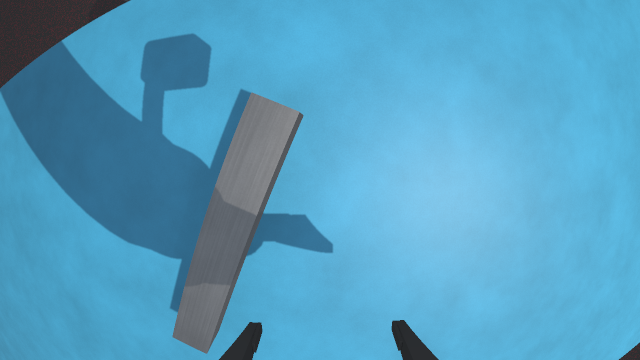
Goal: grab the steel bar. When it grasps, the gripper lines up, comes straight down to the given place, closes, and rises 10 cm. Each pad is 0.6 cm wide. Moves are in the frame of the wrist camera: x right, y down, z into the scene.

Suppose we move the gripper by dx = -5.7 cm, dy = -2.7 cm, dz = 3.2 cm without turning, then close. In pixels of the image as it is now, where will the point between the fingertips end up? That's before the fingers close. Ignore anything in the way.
(223, 253)

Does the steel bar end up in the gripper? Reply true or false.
false

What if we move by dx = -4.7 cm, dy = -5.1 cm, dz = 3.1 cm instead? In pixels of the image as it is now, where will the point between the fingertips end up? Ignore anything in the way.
(238, 210)

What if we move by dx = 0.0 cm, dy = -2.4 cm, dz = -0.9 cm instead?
(327, 286)
